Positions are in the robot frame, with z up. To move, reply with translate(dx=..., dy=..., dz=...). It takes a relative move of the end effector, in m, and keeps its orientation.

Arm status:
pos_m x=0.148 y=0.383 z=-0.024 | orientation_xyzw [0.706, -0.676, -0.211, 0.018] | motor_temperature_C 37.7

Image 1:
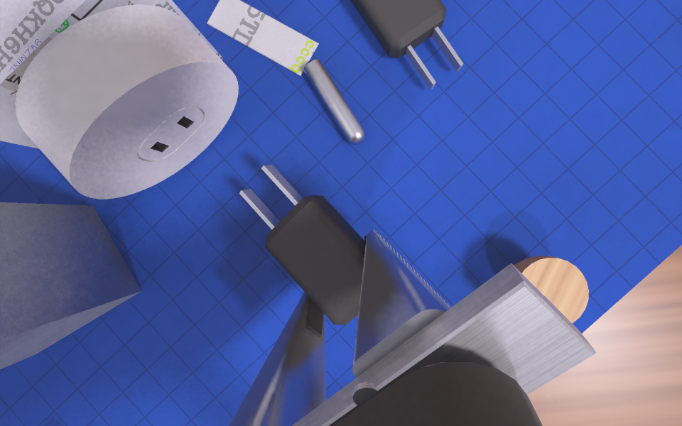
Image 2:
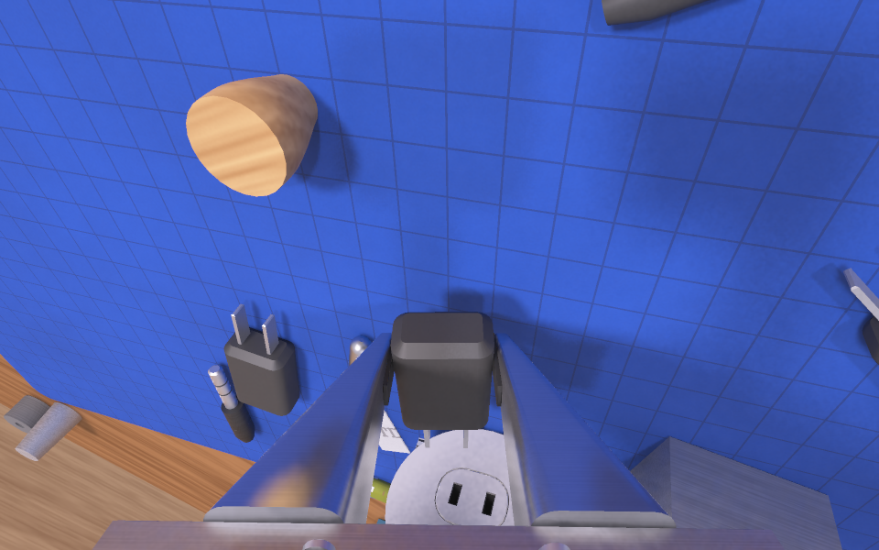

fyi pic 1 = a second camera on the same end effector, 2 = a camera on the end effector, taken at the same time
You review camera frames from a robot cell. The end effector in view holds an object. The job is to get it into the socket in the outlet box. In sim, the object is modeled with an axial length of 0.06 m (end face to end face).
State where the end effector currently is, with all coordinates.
x=0.148 y=0.383 z=-0.024
